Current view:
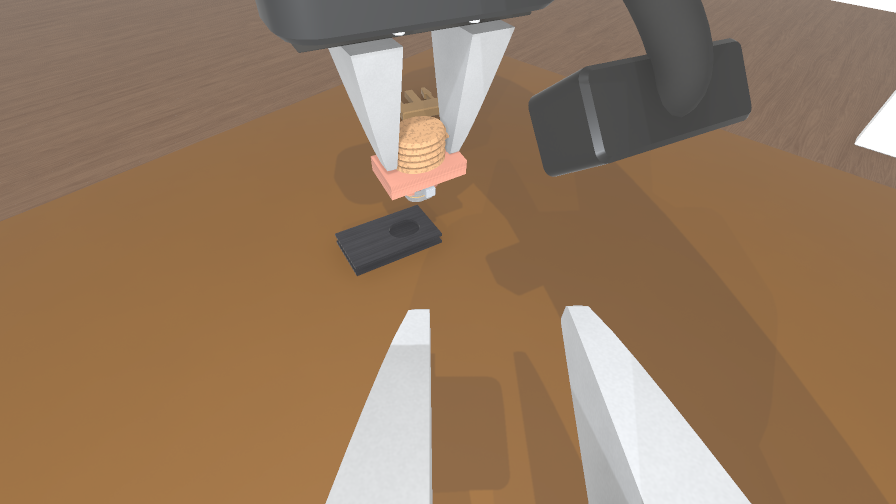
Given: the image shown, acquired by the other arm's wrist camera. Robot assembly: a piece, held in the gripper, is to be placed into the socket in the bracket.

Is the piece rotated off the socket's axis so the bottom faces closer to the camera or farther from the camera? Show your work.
If it were straight, the piece would be seen about 52° from end-on
It's seen about 46° from end-on
Its back end leans 52 - 46 = 6° closer to the camera, so its bottom points farther from the camera
=> farther
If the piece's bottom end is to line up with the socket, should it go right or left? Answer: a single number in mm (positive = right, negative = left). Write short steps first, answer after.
Bottom at (419, 192), socket at (404, 228)
Gap along the axis ≈ 21.5 mm
Pushed straight in, it lands at (420, 220)
Its miss has a component of 16.4 px right
Scale that way ≈ 1.6 px/mm
Offset = 16.4 / 1.6 = 10.2 mm
=> -10.2
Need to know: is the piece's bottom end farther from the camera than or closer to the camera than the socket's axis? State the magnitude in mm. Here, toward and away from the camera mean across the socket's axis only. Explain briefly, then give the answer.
Bottom at (419, 192), socket at (404, 228)
Gap along the axis ≈ 21.5 mm
Pushed straight in, it lands at (420, 220)
Its miss has a component of 7.7 px farther from the camera
Scale that way ≈ 1.07 px/mm
Offset = 7.7 / 1.07 = 7.2 mm
=> farther, 7.2 mm
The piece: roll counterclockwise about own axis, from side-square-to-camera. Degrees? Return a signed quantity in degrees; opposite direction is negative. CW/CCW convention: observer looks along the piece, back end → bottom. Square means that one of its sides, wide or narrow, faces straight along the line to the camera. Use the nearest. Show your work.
Across its bottom, its midline runs from (406, 197) to (433, 188)
Square to the camera, that would run from (404, 193) to (434, 192)
So it's rolled about 26° counterclockwise
=> +26
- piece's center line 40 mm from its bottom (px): (418, 137)
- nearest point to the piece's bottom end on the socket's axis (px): (402, 200)
